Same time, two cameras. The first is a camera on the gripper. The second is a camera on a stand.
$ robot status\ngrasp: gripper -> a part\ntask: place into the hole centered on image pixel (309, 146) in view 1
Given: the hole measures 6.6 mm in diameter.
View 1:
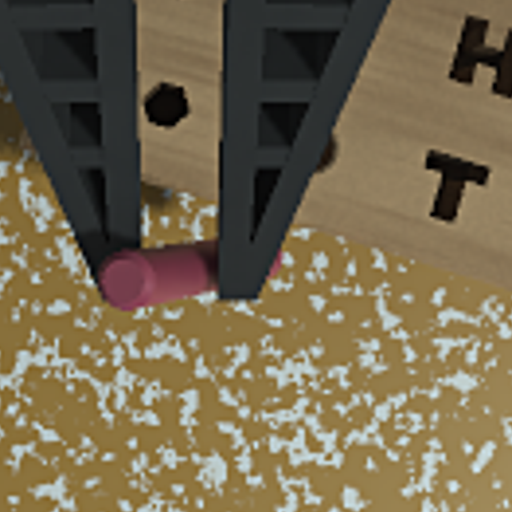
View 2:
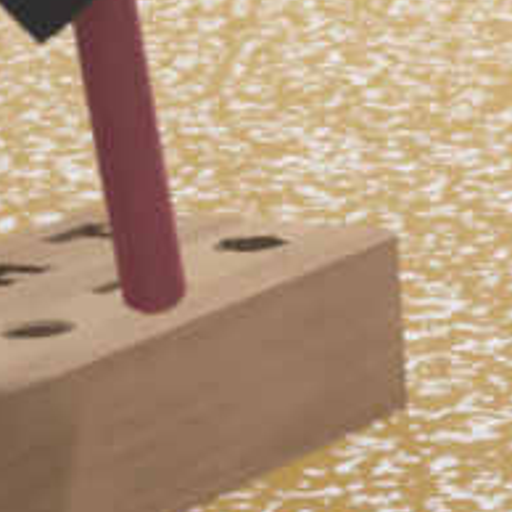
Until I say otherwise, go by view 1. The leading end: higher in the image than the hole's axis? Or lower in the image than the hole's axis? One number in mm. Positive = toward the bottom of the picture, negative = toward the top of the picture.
14
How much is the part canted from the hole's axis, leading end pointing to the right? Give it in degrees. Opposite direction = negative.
17.9
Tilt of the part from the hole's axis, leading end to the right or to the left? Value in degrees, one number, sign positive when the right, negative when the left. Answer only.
17.9
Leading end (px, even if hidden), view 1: [261, 256]
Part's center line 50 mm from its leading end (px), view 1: [129, 280]
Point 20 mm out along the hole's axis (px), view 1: [322, 143]
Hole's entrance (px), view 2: [34, 329]
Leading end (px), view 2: [156, 301]
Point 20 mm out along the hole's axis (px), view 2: [18, 115]
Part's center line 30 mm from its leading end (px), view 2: [103, 5]
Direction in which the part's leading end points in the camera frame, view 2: [0.14, 0.89, 0.44]
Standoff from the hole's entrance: 4 mm
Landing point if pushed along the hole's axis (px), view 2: [159, 345]
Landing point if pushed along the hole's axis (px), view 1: [260, 255]
